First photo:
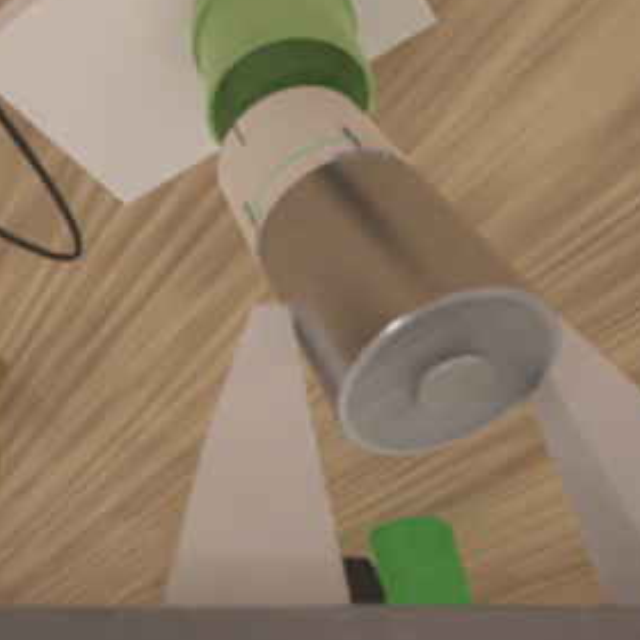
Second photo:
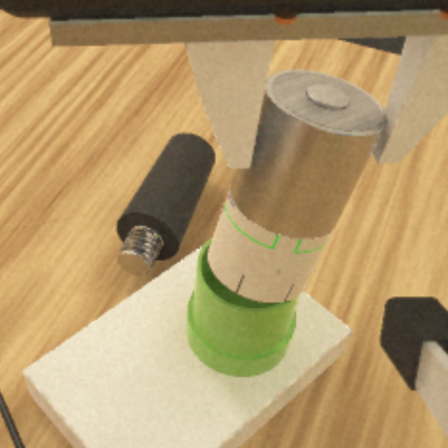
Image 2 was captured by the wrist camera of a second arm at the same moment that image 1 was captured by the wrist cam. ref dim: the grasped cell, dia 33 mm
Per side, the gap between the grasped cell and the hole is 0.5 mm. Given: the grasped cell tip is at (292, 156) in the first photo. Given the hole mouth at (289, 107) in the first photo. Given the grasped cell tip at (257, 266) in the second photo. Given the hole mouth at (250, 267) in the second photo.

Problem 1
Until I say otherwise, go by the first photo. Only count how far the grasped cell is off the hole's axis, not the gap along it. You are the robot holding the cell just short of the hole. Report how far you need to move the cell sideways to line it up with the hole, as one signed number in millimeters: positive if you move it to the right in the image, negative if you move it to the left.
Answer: +2 mm
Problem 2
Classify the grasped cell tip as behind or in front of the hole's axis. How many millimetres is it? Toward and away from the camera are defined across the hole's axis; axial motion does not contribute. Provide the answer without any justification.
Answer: 6 mm behind
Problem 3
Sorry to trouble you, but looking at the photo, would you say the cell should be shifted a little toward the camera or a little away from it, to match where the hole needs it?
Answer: toward
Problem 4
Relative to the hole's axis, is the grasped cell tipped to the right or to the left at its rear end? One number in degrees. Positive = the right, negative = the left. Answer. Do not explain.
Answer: 13
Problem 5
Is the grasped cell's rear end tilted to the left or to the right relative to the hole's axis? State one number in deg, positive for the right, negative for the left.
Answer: 13
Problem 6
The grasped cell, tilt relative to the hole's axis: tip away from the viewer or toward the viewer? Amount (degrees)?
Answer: 5 degrees away
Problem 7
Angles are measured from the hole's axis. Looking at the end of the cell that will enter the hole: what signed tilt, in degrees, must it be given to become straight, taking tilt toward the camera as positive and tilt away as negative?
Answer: 5°
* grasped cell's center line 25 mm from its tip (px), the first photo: (341, 226)
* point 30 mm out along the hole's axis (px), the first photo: (313, 202)
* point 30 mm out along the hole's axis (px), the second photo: (262, 207)
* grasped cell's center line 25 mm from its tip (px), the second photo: (282, 206)
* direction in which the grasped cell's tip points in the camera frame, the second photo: [-0.18, 0.73, 0.66]
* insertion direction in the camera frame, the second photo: [0.01, 0.63, 0.78]
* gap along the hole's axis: 9 mm
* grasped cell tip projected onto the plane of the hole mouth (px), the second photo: (253, 282)
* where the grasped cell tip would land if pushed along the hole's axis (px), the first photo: (286, 131)
